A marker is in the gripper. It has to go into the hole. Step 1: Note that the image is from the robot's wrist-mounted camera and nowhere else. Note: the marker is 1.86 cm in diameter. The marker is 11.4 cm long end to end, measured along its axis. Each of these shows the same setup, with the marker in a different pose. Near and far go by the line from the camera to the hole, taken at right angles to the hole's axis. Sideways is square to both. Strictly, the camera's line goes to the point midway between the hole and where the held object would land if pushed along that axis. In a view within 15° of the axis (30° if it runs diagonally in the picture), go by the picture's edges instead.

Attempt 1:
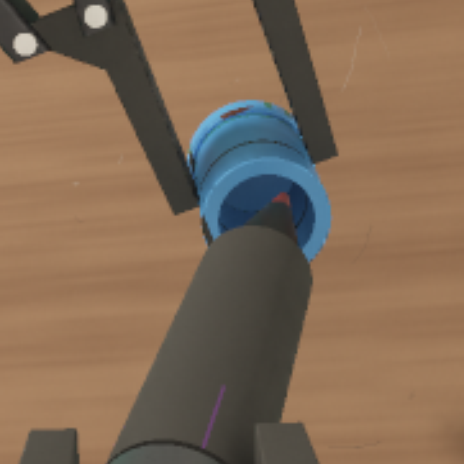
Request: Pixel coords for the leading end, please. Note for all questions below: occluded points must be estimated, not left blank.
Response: [283, 196]
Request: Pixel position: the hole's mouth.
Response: [266, 220]

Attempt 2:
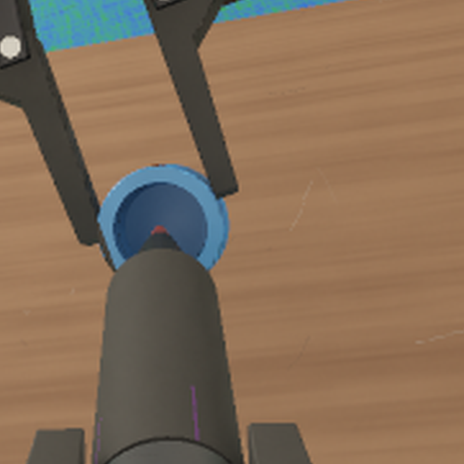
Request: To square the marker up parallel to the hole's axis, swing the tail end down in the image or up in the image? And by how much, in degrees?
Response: up, 17 deg
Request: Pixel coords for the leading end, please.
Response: [159, 229]
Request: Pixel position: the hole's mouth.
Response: [160, 229]

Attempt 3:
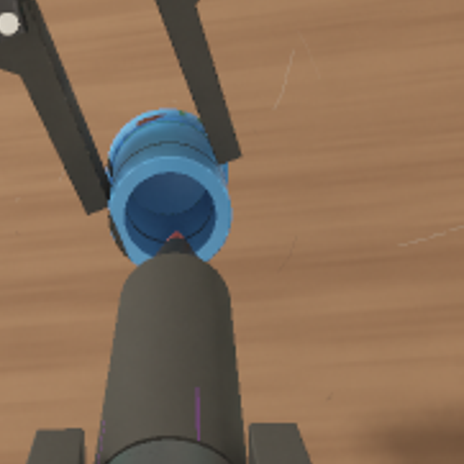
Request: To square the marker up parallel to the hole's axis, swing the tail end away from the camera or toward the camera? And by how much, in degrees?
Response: away, 1 deg
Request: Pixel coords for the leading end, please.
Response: [176, 235]
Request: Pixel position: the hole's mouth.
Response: [170, 216]

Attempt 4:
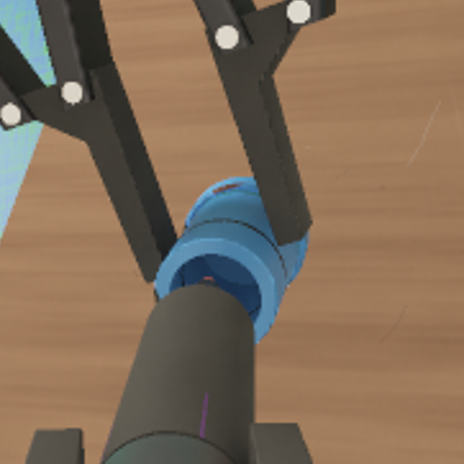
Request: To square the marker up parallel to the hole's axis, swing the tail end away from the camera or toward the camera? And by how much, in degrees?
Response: away, 10 deg
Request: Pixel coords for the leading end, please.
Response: [209, 280]
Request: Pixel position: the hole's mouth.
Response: [214, 298]

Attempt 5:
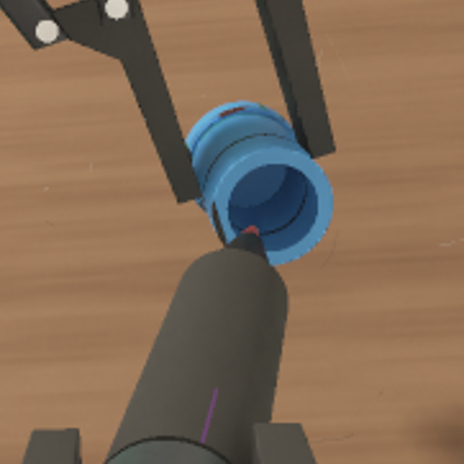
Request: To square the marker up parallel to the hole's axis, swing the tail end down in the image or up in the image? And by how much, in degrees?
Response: 0 deg
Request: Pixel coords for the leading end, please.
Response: [252, 229]
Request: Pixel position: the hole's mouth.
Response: [273, 208]

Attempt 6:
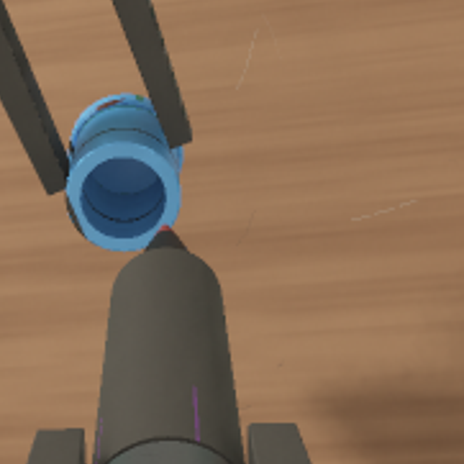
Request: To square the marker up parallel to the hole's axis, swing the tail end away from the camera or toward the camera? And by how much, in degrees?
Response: away, 2 deg
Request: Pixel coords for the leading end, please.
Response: [165, 228]
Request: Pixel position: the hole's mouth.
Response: [123, 198]
